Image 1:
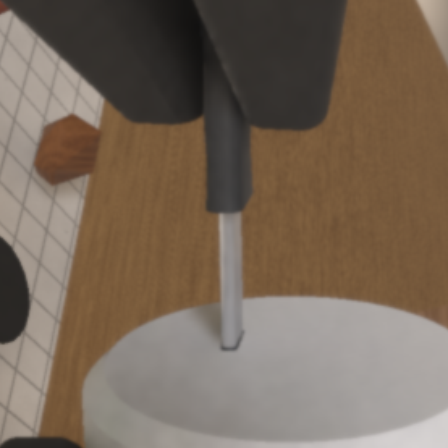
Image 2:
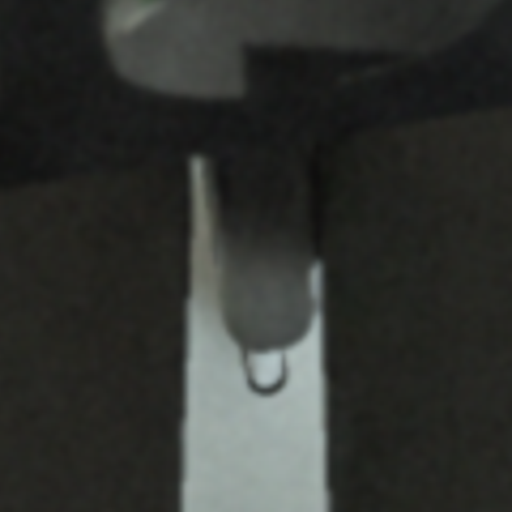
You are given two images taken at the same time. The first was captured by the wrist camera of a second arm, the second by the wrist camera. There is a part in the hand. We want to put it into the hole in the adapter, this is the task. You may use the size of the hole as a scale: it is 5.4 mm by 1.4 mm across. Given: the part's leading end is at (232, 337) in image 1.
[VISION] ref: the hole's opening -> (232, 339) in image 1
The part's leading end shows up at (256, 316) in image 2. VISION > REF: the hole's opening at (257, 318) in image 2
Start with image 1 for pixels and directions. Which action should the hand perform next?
It's lined up and straight, so push it straight in.

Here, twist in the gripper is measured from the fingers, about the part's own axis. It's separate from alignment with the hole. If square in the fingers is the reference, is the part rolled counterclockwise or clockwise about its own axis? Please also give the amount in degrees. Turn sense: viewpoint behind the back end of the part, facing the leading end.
9 degrees counterclockwise
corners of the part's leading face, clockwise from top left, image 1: (230, 326), (243, 326), (235, 348), (221, 347)
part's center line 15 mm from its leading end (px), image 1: (229, 167)
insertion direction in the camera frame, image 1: [0.00, 0.97, 0.23]
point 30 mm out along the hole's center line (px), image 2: (257, 56)
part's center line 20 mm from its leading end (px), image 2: (254, 157)
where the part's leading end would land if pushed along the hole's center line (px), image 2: (256, 317)
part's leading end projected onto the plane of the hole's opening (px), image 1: (232, 338)

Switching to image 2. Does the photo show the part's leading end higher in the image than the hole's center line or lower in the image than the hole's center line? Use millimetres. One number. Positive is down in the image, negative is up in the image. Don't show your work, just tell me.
0
